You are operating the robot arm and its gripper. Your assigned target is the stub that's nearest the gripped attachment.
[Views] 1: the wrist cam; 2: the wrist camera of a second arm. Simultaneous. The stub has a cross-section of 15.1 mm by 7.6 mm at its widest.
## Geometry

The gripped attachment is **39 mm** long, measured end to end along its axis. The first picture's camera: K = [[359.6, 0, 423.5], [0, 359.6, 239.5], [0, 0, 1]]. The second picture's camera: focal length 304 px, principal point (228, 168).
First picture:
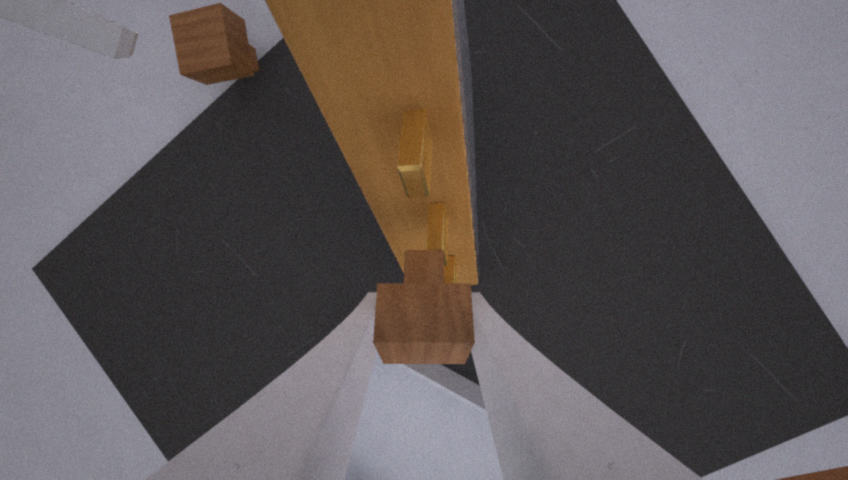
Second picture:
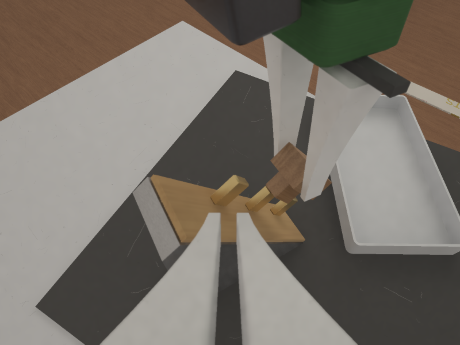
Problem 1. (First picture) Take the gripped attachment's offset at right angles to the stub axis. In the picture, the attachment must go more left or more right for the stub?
More right

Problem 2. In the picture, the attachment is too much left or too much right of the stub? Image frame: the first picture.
Too much left

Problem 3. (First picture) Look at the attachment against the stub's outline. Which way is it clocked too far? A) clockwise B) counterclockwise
A

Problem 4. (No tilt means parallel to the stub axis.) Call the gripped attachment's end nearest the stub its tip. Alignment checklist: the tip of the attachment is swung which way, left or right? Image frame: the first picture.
left

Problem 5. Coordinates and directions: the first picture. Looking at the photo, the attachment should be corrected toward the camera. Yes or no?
Yes
